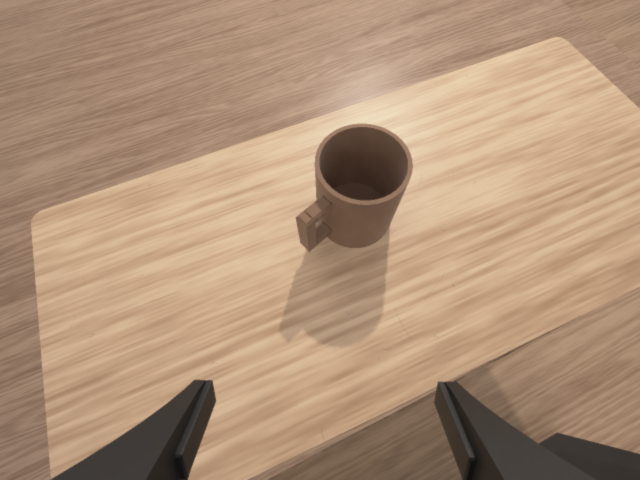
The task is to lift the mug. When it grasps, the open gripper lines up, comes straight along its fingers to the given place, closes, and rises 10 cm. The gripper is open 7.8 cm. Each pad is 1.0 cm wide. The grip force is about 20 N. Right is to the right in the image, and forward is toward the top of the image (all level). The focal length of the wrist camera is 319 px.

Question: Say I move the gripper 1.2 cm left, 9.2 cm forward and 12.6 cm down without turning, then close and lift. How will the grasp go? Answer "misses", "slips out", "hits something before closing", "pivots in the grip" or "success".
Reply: misses

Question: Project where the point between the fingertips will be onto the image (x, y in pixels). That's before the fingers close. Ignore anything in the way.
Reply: (309, 260)

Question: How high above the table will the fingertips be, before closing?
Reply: 3.4 cm

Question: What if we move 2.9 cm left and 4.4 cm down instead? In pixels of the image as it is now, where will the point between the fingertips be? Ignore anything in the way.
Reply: (264, 385)

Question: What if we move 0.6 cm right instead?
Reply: (340, 390)
